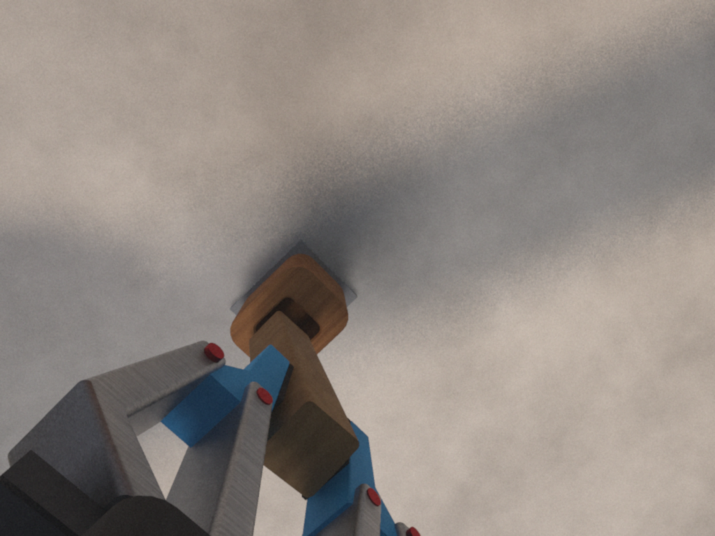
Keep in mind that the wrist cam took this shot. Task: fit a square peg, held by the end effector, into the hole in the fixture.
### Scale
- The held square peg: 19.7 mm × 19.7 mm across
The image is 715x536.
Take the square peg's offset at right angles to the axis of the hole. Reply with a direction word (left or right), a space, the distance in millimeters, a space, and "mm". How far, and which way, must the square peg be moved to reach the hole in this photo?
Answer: right 2.7 mm
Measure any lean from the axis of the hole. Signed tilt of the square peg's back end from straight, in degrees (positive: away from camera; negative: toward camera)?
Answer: -4°
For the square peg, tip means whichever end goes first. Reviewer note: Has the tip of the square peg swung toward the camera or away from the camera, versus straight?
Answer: The tip has swung 4° away from the camera.
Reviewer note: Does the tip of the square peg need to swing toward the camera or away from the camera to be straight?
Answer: The tip needs to swing 4° toward the camera.
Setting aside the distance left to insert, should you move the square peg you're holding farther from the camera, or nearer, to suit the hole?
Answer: Nearer
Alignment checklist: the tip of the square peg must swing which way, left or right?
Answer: right
